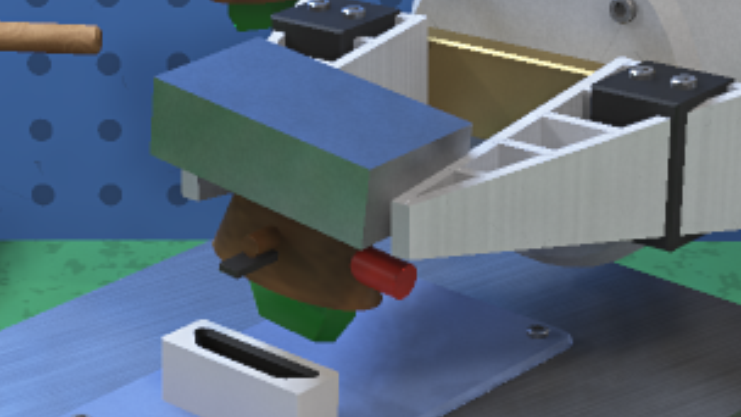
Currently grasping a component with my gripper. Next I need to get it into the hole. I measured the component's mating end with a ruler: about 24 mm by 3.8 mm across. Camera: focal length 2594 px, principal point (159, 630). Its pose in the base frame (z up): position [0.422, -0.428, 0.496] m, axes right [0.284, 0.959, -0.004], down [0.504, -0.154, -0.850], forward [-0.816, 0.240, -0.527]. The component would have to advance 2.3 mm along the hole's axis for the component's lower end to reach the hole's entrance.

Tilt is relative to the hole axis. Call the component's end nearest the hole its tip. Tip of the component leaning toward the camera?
No

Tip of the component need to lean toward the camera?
Yes

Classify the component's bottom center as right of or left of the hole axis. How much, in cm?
0.69 cm right

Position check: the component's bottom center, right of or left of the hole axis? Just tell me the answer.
Right

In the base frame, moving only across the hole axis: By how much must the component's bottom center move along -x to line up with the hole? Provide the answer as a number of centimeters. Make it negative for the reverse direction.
-0.40

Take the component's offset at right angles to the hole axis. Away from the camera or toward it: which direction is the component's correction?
Toward the camera.

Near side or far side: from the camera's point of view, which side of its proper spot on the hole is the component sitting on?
Far side

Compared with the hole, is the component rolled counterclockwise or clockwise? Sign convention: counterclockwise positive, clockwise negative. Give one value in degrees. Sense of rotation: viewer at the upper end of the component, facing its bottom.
+0.4

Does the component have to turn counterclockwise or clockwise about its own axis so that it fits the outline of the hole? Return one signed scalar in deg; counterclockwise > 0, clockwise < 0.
-0.4

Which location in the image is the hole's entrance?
(249, 355)

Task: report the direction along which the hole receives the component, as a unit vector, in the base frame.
[0.00, 0.00, -1.00]

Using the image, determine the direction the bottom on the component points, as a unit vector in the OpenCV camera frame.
[-0.05, 0.81, 0.58]

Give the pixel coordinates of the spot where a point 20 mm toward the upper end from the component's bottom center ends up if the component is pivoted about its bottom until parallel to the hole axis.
(293, 215)

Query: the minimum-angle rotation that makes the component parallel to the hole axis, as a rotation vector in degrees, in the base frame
[2, -4, 0]

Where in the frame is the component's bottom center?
(291, 326)

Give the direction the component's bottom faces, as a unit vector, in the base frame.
[-0.08, -0.03, -1.00]

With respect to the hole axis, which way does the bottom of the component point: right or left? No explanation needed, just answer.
Left

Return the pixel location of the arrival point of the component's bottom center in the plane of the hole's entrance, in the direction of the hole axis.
(290, 338)
